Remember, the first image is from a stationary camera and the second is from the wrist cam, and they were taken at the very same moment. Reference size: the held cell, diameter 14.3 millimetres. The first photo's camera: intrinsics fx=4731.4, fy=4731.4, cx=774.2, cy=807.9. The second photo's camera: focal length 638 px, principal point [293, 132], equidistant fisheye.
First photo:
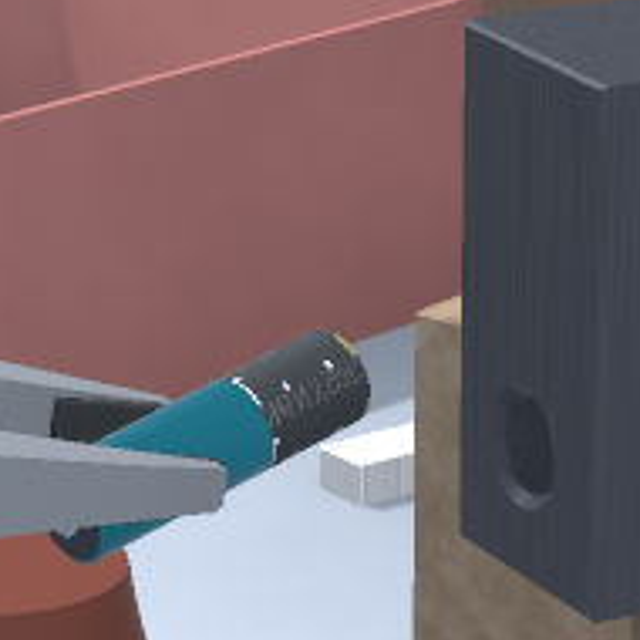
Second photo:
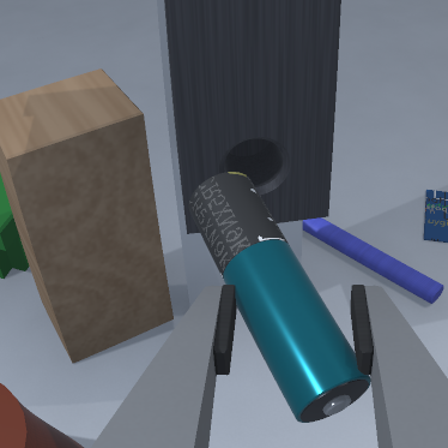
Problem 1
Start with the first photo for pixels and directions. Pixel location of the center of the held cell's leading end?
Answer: [337, 374]
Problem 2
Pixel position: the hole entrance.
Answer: [521, 447]
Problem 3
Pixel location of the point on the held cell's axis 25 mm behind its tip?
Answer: [205, 444]
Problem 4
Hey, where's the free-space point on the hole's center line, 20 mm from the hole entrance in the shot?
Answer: [398, 468]
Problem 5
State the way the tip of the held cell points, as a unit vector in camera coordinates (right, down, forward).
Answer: [0.67, -0.44, 0.60]
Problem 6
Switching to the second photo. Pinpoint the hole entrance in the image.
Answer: [255, 167]
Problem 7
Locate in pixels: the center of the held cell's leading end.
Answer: [220, 195]
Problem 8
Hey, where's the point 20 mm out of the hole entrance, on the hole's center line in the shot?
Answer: [269, 218]
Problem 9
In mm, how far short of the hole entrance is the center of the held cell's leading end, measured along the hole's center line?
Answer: 23.8 mm
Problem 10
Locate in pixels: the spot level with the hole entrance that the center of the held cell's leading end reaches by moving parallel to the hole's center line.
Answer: [208, 134]
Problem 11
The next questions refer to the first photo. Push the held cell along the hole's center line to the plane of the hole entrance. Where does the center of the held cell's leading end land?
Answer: [484, 350]
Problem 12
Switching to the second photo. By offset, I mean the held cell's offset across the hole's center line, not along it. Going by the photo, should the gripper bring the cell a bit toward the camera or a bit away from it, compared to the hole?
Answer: A bit away from the camera, 12.7 mm.
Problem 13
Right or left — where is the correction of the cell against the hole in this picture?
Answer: Right
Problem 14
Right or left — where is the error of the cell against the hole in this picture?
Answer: Left
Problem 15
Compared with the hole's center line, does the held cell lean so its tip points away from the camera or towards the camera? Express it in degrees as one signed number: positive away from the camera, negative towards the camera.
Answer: -13
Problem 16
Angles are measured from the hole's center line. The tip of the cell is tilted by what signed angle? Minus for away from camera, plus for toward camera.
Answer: +13°
